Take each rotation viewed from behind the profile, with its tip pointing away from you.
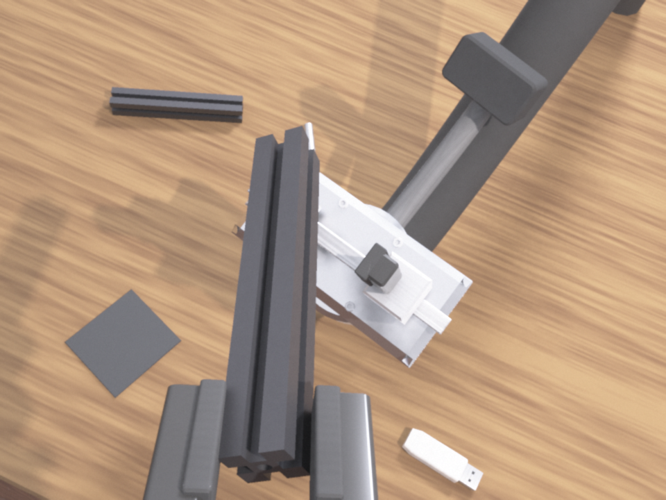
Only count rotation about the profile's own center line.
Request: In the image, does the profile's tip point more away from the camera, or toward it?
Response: Away

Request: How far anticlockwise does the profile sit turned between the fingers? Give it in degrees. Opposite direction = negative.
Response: 26

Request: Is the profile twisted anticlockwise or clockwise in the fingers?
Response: Anticlockwise
